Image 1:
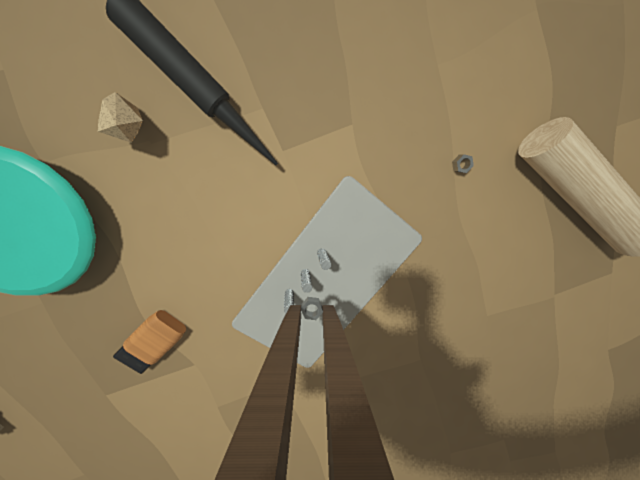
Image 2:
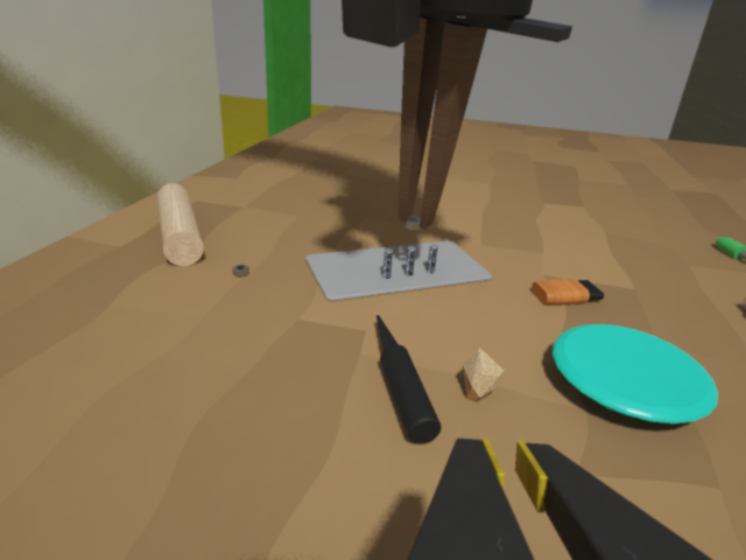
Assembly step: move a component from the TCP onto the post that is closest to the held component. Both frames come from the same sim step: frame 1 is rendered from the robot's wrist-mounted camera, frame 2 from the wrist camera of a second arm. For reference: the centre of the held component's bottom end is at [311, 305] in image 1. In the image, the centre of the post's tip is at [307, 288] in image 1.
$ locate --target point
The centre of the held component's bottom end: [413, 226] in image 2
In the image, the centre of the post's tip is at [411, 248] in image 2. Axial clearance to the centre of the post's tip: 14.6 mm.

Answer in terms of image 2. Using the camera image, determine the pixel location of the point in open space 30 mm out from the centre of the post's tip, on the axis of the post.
[416, 206]

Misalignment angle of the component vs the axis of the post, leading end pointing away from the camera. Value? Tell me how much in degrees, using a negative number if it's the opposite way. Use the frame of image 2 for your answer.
6

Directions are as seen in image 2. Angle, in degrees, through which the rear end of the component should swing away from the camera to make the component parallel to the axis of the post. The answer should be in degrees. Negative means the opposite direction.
6

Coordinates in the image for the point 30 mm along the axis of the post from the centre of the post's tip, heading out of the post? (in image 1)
[311, 319]

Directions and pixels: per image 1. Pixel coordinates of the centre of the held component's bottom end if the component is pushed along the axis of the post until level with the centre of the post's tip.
[309, 291]

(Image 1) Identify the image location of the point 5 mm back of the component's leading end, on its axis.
[311, 310]

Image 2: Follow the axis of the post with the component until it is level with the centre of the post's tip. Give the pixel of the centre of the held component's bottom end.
[411, 246]

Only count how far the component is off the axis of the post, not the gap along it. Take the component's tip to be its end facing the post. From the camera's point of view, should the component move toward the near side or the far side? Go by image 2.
Toward the near side.

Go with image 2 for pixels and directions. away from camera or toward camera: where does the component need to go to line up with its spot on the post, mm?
toward camera, 3 mm

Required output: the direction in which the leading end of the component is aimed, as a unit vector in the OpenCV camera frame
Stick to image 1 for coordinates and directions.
[-0.01, -0.22, 0.98]

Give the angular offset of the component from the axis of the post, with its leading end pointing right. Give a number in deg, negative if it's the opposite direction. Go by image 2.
-3

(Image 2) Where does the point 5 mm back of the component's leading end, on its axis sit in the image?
[414, 219]

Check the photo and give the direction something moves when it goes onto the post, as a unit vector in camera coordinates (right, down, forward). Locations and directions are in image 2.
[-0.06, 0.88, 0.47]

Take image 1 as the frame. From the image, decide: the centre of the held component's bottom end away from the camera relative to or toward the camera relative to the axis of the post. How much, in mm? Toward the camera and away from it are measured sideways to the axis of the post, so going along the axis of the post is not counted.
away, 3 mm

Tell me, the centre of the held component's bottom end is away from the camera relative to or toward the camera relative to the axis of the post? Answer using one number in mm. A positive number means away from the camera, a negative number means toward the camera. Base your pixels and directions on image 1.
3
